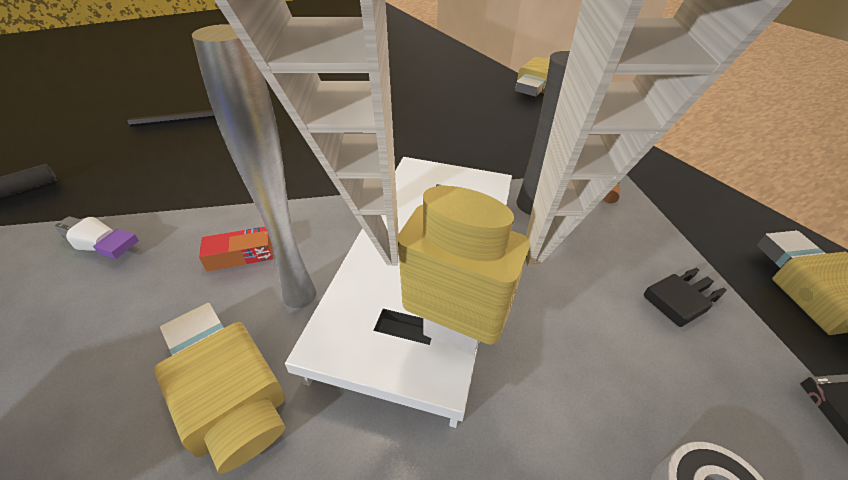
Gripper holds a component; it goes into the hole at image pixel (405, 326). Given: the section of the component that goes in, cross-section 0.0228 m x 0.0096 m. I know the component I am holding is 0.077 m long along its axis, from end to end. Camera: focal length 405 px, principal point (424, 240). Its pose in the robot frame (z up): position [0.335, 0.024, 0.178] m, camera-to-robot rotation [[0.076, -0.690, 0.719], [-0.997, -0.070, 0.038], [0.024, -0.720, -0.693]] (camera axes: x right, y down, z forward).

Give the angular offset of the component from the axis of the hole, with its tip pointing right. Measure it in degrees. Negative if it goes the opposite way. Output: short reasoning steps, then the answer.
Tip at (452, 336)
50 mm back along its center line: (460, 264)
If it were straight, that would be at (463, 254)
The difference has a component of 2.7 px left
At about 3.0 px/mm, that's 2.7 / 3.0 = 0.9 mm
Its upper end leans asin(0.9 / 50) = 1° that way, so its tip points right
Final answer: +1
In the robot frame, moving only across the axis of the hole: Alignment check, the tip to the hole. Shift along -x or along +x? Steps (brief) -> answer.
Move right ≈ -20.8 mm, along [0.02, -1.00, 0.00]
Move farther from the camera ≈ 7.7 mm, along [1.00, 0.02, 0.00]
x: -20.8 × 0.02 + 7.7 × 1.0 = 7.3 mm
Final answer: +x
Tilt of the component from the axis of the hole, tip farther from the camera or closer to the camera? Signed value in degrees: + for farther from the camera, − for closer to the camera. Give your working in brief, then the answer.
Tip at (452, 336)
50 mm back along its center line: (460, 264)
If it were straight, that would be at (463, 254)
The difference has a component of 9.9 px closer to the camera
At about 2.17 px/mm, that's 9.9 / 2.17 = 4.6 mm
Its upper end leans asin(4.6 / 50) = 5° that way, so its tip points farther from the camera
Final answer: +5
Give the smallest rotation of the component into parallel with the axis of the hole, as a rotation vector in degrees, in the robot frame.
[1, 5, 0]
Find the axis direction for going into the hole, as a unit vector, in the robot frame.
[0.00, 0.00, -1.00]
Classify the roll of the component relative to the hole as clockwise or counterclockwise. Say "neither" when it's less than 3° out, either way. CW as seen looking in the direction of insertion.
clockwise
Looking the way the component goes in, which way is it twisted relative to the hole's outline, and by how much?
Clockwise, 10°
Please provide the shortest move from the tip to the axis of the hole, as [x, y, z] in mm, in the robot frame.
[7.3, 20.9, 0.0]
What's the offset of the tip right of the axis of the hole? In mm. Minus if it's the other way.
+20.8
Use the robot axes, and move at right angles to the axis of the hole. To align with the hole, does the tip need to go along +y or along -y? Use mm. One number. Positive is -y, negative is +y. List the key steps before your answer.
Move right ≈ -20.8 mm, along [0.02, -1.00, 0.00]
Move farther from the camera ≈ 7.7 mm, along [1.00, 0.02, 0.00]
y: -20.8 × -1.0 + 7.7 × 0.02 = 21.0 mm
Final answer: -21.0
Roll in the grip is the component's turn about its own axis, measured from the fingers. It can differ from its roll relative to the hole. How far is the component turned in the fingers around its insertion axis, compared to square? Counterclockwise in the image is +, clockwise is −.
-25°
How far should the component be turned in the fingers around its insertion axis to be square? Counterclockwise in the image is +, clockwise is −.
25°
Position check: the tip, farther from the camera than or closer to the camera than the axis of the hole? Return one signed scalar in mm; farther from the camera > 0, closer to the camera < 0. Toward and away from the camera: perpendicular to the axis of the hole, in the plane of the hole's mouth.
-7.7
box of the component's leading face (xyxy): [424, 318, 480, 355]
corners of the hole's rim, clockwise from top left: (382, 308), (436, 321), (429, 345), (373, 330)
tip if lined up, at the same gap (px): (405, 318)
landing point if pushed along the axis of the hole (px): (451, 343)
